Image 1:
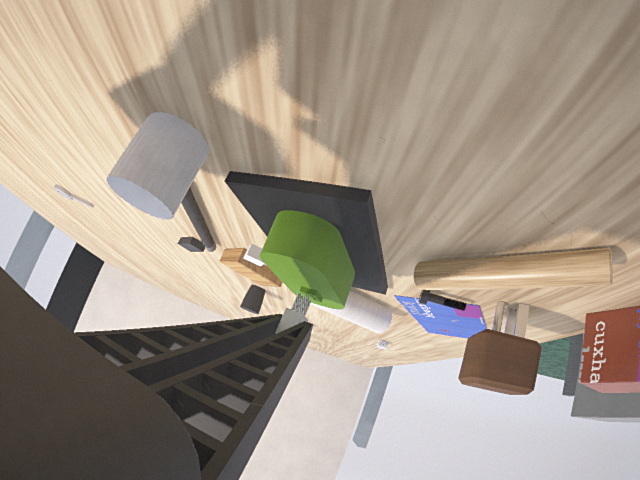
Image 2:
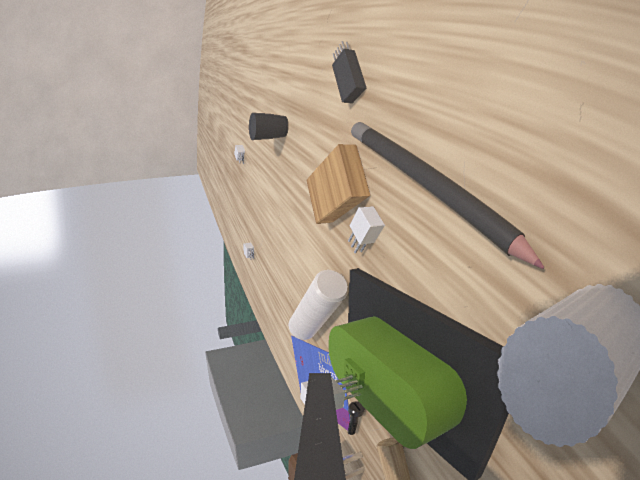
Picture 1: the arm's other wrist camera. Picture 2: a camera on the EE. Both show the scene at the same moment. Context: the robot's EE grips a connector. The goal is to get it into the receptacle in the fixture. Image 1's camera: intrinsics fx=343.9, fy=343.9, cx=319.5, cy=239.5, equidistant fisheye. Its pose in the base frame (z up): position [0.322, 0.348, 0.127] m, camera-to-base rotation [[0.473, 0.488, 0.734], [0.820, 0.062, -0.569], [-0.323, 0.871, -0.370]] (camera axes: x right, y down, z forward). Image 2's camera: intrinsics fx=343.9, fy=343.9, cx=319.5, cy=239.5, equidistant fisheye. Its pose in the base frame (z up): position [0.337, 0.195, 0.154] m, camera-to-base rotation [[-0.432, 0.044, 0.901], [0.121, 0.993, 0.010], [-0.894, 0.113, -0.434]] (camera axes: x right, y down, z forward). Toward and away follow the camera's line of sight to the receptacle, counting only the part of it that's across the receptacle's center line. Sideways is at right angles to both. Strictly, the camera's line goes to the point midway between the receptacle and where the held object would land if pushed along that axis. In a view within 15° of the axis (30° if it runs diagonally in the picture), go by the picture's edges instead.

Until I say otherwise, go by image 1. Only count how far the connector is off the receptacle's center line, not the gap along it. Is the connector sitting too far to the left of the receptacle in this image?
Yes

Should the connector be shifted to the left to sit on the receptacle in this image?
No

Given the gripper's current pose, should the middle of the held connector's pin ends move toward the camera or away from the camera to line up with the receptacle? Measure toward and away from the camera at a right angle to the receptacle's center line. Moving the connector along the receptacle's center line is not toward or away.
away
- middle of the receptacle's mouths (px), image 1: (310, 297)
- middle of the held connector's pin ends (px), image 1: (305, 296)
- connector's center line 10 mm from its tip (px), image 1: (296, 316)
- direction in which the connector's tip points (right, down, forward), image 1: [0.37, -0.85, 0.37]
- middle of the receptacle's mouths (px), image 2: (351, 374)
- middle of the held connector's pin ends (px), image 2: (356, 385)
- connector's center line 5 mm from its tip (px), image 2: (345, 388)
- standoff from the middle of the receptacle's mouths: 2 mm
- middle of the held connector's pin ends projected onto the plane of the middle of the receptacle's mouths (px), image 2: (360, 383)
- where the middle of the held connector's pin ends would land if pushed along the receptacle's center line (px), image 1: (306, 292)

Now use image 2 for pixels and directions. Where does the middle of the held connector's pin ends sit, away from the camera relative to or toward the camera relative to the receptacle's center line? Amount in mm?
5 mm toward
